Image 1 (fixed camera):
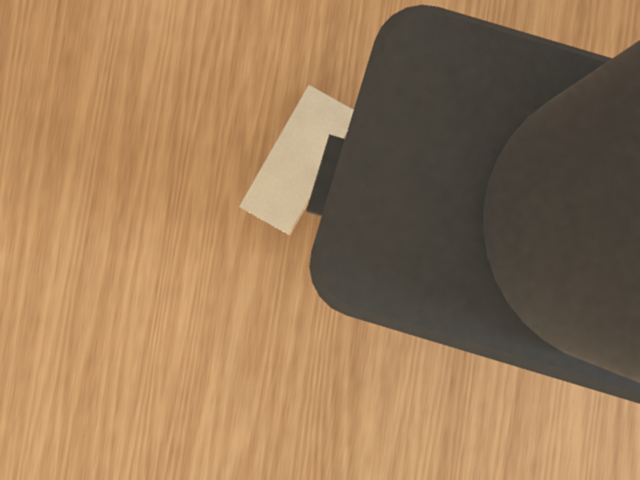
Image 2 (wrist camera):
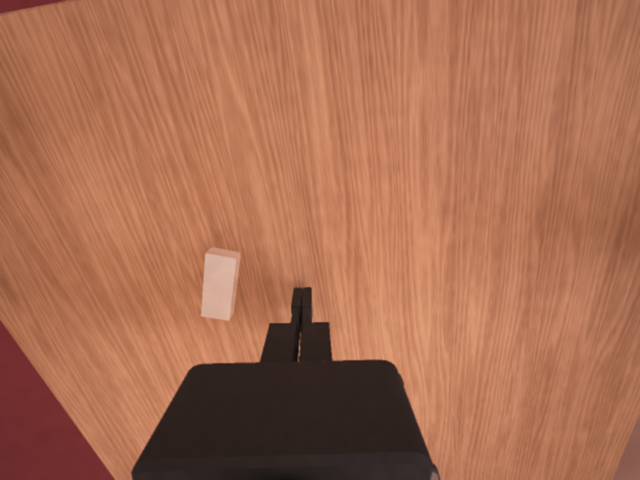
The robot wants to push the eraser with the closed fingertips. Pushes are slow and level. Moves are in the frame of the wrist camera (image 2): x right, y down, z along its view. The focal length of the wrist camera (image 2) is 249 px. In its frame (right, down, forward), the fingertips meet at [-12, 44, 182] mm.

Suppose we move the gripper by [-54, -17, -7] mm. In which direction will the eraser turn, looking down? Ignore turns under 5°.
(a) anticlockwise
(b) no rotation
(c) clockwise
a

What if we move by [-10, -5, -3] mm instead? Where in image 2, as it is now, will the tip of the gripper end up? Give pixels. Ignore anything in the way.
[288, 293]
